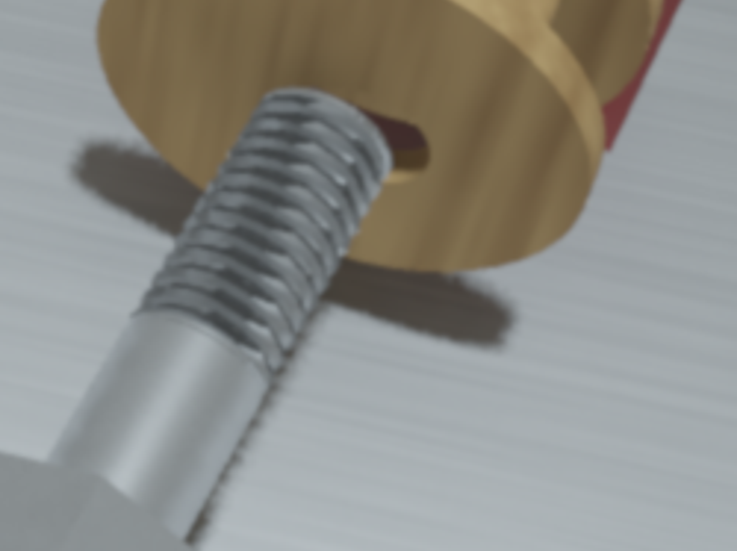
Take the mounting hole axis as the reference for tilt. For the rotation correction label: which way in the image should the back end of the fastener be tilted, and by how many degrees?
Right, 5°

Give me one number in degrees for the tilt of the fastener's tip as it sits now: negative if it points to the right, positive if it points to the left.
-5°

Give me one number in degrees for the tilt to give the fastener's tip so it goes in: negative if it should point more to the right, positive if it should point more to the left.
+5°

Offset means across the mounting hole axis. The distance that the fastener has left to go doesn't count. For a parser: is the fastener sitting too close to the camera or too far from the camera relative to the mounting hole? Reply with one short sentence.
It is too close to the camera.

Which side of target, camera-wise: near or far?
Near.

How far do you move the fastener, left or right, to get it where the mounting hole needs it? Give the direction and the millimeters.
3.0 mm right
